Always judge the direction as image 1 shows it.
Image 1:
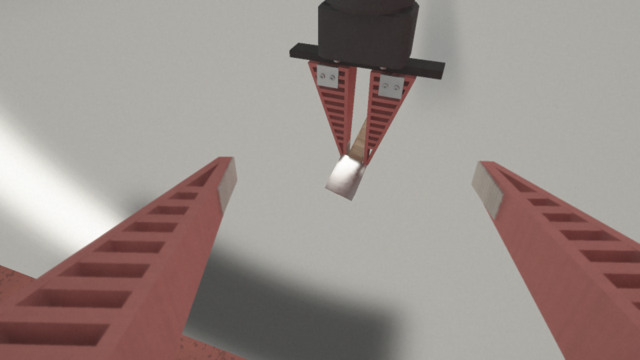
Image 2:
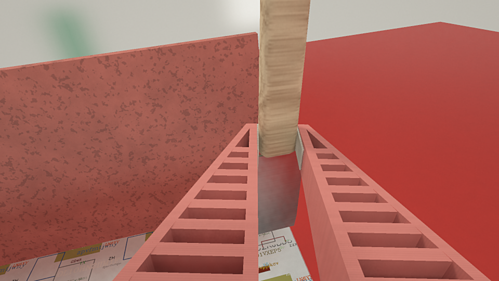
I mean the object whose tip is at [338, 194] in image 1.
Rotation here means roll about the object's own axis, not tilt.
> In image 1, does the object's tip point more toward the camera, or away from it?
Toward
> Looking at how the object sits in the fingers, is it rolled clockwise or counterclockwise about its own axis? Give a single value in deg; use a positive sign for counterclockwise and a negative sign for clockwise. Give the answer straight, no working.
-17
